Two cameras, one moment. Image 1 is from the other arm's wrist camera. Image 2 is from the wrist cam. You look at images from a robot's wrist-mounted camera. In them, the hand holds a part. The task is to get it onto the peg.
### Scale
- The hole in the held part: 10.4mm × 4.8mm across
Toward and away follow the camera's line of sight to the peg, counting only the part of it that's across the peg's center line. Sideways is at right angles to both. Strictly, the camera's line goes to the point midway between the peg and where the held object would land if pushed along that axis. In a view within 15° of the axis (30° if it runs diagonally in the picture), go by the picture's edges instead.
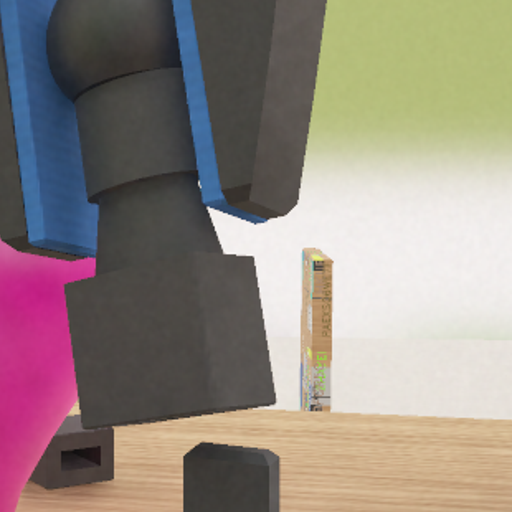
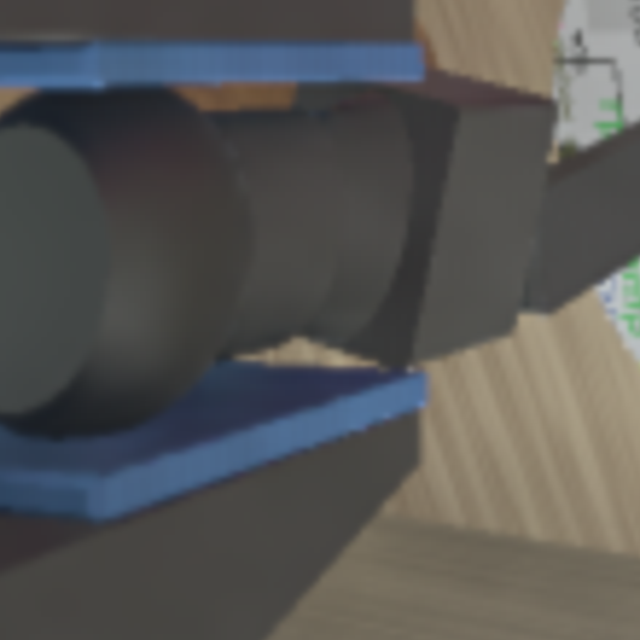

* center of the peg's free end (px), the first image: (231, 447)
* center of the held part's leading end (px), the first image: (178, 417)
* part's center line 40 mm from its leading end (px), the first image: (129, 70)
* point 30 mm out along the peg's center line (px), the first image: (234, 170)
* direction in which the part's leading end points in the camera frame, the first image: [0.13, 0.98, -0.16]
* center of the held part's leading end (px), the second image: (464, 199)
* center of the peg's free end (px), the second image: (511, 259)
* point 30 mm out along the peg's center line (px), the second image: (245, 408)
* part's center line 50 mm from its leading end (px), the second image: (16, 269)
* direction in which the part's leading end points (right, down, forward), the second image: [0.38, 0.02, 0.92]
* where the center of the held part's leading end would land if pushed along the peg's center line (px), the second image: (487, 188)
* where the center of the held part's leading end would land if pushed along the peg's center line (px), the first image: (178, 444)

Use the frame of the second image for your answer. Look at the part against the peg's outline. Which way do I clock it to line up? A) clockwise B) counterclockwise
B

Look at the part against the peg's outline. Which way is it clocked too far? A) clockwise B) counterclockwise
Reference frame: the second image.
A

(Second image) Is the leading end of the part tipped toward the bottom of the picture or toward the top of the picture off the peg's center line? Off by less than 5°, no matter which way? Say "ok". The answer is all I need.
down

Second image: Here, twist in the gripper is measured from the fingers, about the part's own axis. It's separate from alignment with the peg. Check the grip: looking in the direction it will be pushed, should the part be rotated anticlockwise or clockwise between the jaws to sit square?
It should be rotated anticlockwise between the jaws.

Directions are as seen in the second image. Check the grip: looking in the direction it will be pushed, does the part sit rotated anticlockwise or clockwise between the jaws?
It sits rotated clockwise between the jaws.

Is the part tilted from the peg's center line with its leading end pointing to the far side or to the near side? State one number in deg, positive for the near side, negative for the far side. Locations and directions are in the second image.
-14.2

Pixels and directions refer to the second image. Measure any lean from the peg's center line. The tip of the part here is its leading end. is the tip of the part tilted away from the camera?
yes

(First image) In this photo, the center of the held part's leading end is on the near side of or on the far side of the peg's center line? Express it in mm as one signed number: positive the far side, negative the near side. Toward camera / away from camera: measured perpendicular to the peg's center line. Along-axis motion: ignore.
+0.6
